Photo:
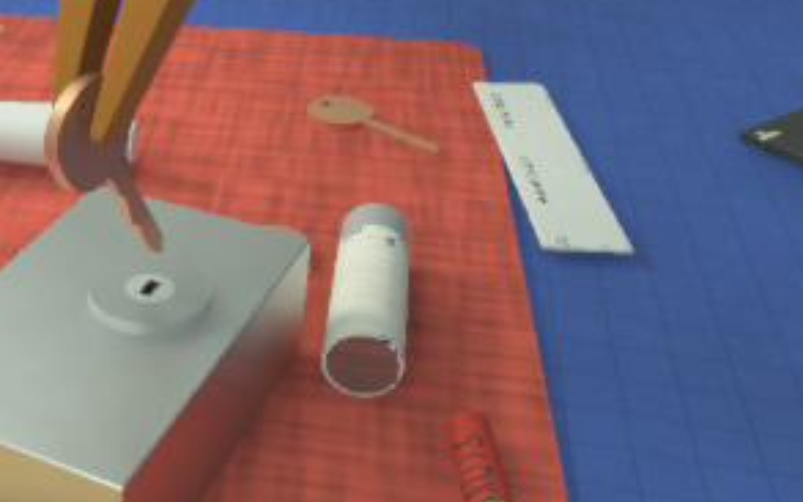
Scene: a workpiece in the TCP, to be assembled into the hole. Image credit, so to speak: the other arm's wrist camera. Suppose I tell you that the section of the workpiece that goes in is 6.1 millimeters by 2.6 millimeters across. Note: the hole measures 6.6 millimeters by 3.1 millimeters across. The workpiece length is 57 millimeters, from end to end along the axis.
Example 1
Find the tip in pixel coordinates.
(156, 250)
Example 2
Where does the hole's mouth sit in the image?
(149, 288)
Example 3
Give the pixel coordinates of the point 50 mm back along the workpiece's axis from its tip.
(80, 119)
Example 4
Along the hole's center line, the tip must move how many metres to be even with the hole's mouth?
0.0092 m
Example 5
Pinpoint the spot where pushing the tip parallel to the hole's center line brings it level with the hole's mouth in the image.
(155, 282)
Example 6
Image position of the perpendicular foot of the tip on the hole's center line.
(150, 256)
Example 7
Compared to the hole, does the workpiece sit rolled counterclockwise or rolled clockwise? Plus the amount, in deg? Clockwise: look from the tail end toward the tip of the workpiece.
Hard to tell from this view: probably between 30° clockwise and 16° counterclockwise. A closer look or another angle would help.
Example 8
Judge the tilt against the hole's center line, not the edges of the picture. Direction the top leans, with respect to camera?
Toward the camera.
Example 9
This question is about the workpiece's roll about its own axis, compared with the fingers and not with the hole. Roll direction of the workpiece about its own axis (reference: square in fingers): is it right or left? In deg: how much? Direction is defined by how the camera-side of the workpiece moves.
Can't tell exactly from this view: somewhere between 44° left and 3° right. I'd look again from closer, or from another side.
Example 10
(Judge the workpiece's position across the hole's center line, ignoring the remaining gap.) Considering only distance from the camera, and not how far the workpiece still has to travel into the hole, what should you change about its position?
Move it closer to the camera
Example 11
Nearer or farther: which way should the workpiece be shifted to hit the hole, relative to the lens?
Nearer
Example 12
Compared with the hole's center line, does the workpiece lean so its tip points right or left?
Right
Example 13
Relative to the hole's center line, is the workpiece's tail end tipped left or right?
Left
